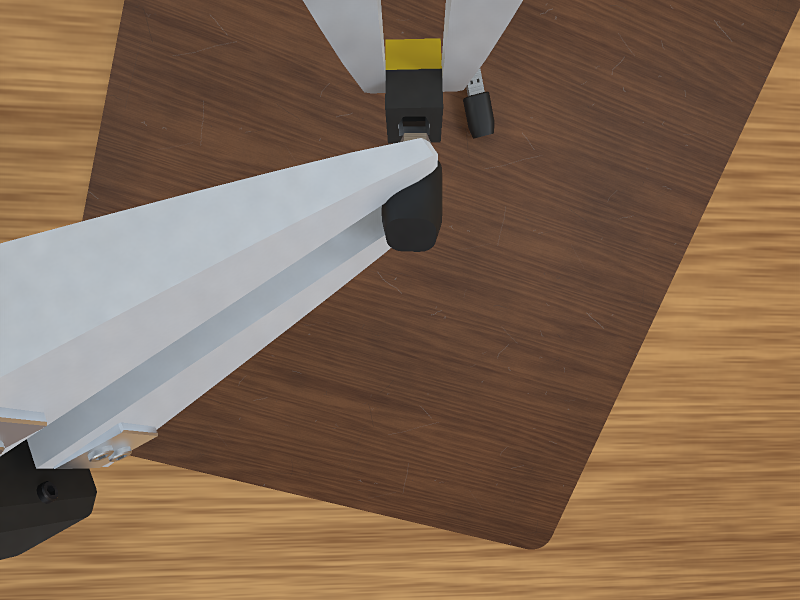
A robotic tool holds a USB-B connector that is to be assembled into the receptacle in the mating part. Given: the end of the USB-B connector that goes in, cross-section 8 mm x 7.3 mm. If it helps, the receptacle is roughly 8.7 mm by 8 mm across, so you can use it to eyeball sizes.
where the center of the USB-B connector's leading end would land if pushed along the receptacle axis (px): (414, 106)
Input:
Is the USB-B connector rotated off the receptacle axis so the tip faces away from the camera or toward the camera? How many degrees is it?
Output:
away, 19°
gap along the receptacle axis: 12.3 mm
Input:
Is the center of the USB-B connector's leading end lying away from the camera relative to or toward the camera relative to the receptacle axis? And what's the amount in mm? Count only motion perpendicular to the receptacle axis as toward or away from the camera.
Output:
toward, 8.1 mm
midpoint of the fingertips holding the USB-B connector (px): (431, 178)
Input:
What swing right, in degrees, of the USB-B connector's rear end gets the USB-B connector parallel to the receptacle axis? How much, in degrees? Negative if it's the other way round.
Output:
+2
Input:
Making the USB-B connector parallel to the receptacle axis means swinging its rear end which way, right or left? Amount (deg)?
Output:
right, 2°
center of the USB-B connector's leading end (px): (415, 145)
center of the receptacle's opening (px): (414, 126)
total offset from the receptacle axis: 8.1 mm
